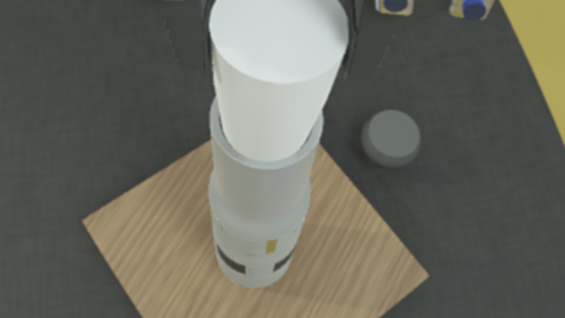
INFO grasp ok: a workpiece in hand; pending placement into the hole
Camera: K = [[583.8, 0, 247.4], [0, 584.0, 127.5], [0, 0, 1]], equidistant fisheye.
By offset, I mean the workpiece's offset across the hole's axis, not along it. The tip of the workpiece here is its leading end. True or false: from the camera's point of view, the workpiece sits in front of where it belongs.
True
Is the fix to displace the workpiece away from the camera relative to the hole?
Yes
